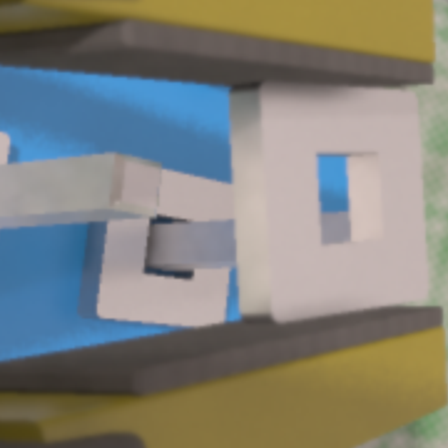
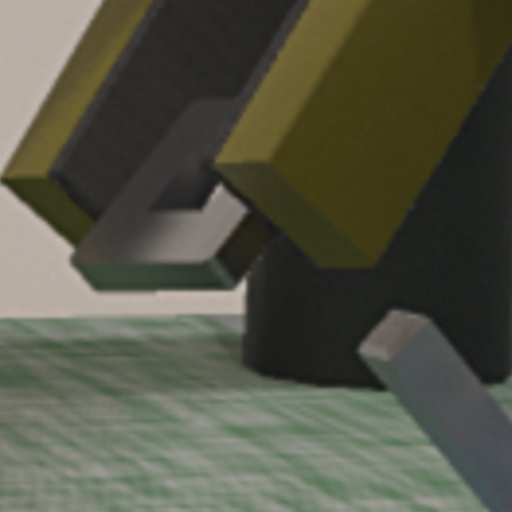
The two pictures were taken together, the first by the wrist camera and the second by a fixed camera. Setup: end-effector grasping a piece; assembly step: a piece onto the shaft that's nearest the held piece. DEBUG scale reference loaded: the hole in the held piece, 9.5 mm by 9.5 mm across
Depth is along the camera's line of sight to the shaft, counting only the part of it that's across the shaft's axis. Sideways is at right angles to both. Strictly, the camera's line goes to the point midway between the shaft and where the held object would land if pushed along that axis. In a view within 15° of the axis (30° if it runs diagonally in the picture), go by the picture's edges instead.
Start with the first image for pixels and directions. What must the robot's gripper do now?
Turn the piece 11 degrees clockwise, as seen from its back end. Shift the piece 3.3 mm toward the top of the picture and 4.0 mm to the near side. Then slide it straight on.
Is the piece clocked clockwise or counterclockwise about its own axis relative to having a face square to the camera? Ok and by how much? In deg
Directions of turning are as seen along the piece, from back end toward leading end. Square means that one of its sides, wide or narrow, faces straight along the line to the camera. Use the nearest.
1 degree clockwise
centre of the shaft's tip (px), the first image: [141, 184]
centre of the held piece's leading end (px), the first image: [318, 200]
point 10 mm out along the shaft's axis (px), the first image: [204, 179]
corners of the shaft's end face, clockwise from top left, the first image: [126, 160], [160, 168], [156, 208], [120, 201]
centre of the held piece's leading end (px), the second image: [226, 209]
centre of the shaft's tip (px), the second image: [389, 330]
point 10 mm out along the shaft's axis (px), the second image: [335, 264]
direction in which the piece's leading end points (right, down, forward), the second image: [0.53, 0.68, 0.52]
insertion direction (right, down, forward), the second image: [0.53, 0.68, 0.52]
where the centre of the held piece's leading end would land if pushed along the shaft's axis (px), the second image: [348, 358]
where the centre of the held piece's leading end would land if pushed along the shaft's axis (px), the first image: [172, 211]
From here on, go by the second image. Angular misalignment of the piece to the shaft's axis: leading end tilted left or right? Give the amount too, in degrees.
0 degrees
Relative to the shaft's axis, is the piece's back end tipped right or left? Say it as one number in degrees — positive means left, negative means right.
0
